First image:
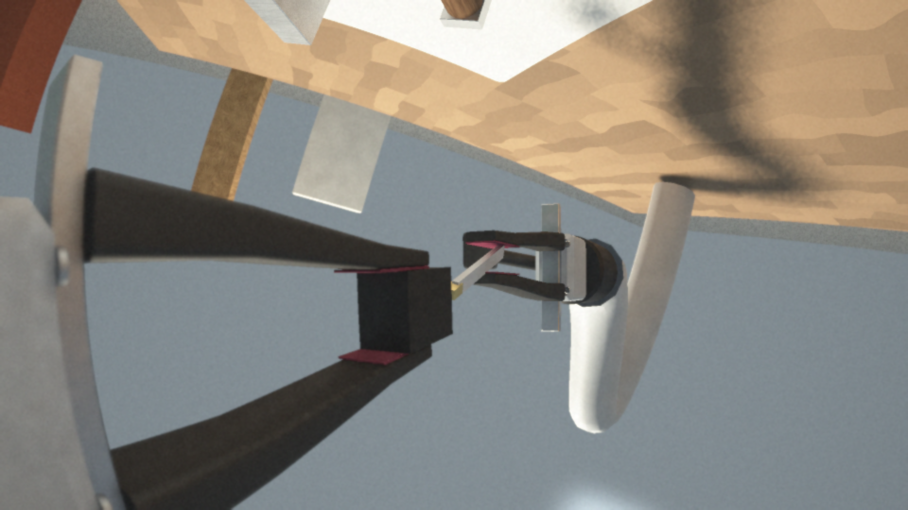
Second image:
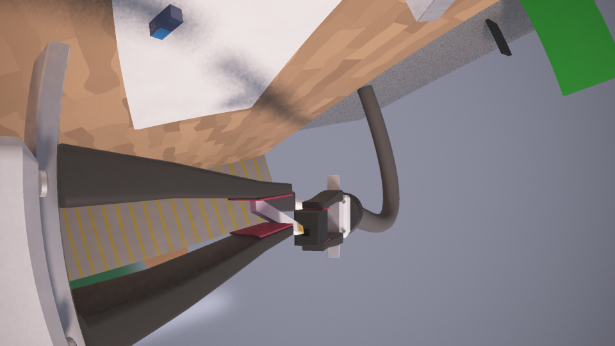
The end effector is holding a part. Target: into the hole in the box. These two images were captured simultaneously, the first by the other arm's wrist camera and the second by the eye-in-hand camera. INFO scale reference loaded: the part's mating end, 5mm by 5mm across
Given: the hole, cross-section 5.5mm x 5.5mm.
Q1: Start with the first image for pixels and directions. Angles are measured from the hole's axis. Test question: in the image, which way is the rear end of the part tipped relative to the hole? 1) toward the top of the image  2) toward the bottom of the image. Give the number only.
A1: 1
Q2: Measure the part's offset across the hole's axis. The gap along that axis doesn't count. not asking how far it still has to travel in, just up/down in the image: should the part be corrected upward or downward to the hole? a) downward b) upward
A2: a
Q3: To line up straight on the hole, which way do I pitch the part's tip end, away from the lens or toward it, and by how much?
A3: Toward the lens, 12°
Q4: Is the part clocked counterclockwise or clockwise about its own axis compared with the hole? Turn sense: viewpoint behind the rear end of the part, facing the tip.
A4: counterclockwise
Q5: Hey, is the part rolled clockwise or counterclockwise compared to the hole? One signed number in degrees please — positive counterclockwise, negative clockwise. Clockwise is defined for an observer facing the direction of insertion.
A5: 15
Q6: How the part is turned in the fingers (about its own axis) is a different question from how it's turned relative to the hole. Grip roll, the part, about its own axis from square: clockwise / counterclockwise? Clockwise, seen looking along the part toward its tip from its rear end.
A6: counterclockwise
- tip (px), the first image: (449, 293)
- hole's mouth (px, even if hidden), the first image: (432, 306)
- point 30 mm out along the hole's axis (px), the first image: (460, 298)
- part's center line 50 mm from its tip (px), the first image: (494, 256)
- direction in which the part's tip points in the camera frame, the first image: [-0.47, 0.32, -0.83]
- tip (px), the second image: (299, 230)
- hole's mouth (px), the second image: (305, 232)
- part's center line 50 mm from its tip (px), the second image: (262, 209)
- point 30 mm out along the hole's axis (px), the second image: (294, 238)
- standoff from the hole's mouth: 17.8 mm
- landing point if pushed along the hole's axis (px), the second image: (306, 227)
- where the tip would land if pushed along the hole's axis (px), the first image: (431, 298)
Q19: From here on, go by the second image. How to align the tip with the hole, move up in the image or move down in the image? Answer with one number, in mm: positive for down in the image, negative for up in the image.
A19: 3.2
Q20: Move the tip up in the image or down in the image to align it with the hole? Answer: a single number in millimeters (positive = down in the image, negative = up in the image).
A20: 3.2
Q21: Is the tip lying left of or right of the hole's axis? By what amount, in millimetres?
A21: right, 0.3 mm
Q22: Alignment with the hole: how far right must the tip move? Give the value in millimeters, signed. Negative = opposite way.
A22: -0.3
